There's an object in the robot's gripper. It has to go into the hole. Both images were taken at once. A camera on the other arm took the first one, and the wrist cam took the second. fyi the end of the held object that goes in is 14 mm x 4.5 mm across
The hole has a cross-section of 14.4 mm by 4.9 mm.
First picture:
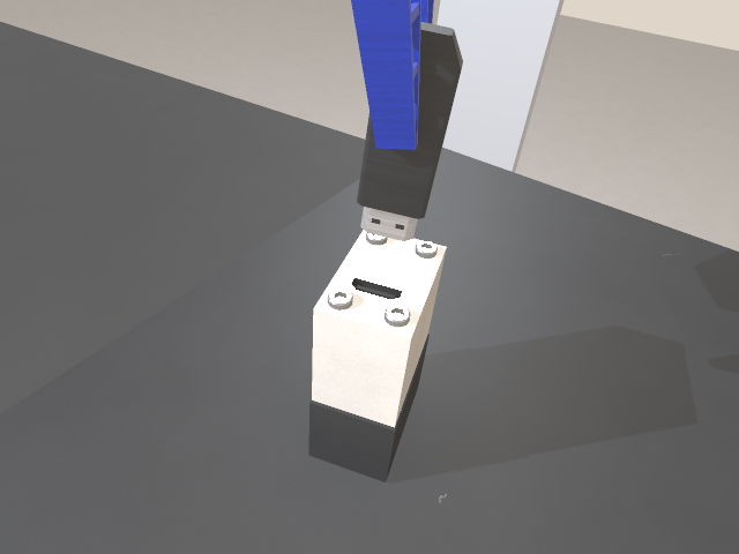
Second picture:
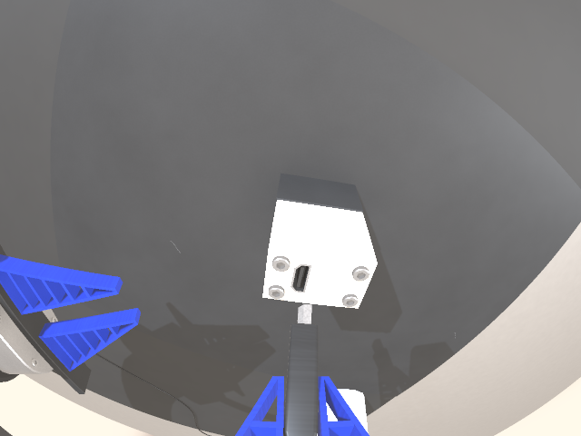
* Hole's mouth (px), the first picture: (375, 289)
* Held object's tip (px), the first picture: (386, 232)
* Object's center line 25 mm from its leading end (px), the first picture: (404, 145)
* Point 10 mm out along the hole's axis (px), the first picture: (379, 261)
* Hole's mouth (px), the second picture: (300, 278)
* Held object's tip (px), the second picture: (304, 315)
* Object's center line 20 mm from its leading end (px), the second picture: (302, 364)
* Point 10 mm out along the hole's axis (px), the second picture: (299, 296)
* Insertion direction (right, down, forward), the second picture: [0.05, -0.53, 0.85]
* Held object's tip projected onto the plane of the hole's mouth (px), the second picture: (304, 280)
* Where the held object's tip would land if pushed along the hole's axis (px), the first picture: (380, 286)

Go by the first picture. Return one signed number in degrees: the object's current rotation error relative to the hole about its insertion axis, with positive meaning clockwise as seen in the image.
-7

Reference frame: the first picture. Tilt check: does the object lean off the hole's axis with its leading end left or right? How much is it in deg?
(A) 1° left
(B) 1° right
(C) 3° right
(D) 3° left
D

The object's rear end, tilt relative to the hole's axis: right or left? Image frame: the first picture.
Right

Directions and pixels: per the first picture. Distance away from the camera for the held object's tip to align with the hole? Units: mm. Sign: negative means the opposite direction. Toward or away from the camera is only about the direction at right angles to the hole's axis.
-1.7

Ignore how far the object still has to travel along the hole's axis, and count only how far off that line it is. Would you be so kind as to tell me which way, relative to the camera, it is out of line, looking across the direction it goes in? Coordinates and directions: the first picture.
Away from the camera

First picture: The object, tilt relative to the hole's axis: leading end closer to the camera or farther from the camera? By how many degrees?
1° farther

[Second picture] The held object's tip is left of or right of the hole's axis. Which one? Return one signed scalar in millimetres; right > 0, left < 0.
1.8
